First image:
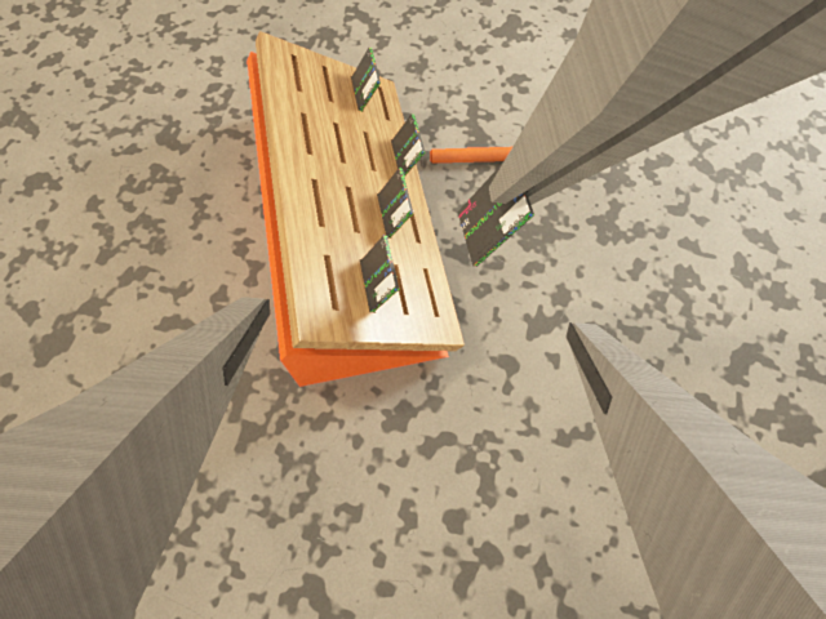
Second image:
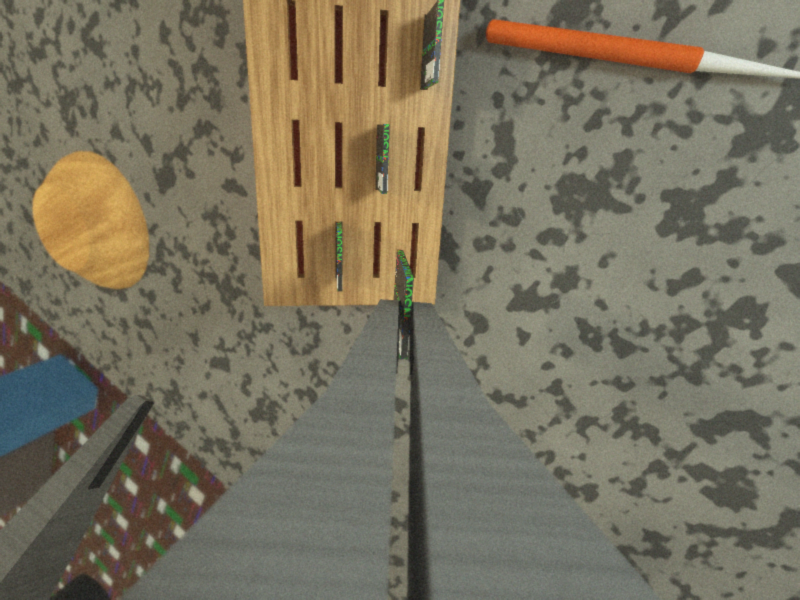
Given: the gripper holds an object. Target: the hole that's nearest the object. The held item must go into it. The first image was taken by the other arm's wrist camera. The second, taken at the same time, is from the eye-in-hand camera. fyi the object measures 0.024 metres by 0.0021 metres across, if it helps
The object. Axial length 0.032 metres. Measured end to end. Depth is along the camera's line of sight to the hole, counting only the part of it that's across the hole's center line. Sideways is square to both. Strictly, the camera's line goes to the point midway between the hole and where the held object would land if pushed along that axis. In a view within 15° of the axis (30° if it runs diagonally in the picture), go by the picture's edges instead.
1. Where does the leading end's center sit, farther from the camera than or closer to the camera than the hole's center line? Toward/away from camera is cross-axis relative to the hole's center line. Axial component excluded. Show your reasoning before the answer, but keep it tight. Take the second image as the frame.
The second image: leading end at (397, 283), hole at (377, 250)
The first image: leading end at (466, 239), hole at (400, 289)
Let g be the gap along the axis, d the offset away from the second image's camera, and s the offset to the right in the second image
s ≈ 2.1 mm
In the second image it looks 13.1 mm out along the axis: 0.26 g + 0.96 d - 0.02 s = 13.1
In the first image it looks 30.7 mm out along the axis: 0.7 g - 0.16 d + 0.7 s = 30.7
Solving: g = 42.3 mm, d = 2.2 mm
=> Farther

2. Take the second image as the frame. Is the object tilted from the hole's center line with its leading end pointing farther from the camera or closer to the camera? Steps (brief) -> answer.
Leading end at (397, 283)
30 mm back along its center line: (406, 317)
If it were straight, that would be at (413, 317)
The difference has a component of 3.5 px closer to the camera
At about 3.27 px/mm, that's 3.5 / 3.27 = 1.1 mm
Its tail end leans asin(1.1 / 30) = 2° that way, so its leading end points farther from the camera
=> Farther

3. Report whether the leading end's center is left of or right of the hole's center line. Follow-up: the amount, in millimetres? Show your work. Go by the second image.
Leading end at (397, 283), hole at (377, 250)
Gap along the axis ≈ 42.2 mm
Pushed straight in, it lands at (383, 253)
Its miss has a component of 4.8 px right
Scale that way ≈ 2.29 px/mm
Offset = 4.8 / 2.29 = 2.1 mm
=> 2.1 mm right

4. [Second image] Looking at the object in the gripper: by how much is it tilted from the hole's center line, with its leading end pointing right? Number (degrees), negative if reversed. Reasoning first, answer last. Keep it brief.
Leading end at (397, 283)
30 mm back along its center line: (406, 317)
If it were straight, that would be at (413, 317)
The difference has a component of 6.6 px left
At about 3.61 px/mm, that's 6.6 / 3.61 = 1.8 mm
Its tail end leans asin(1.8 / 30) = 3° that way, so its leading end points right
=> 3
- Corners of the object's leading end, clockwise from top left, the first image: (457, 212), (461, 213), (476, 267), (472, 266)
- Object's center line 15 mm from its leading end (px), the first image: (490, 215)
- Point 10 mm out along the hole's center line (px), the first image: (413, 277)
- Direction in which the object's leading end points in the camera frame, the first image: [-0.48, 0.45, 0.76]
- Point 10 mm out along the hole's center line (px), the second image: (379, 256)
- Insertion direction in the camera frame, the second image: [-0.15, -0.35, 0.92]
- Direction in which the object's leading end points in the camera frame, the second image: [-0.08, -0.35, 0.93]
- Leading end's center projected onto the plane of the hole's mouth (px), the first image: (406, 291)
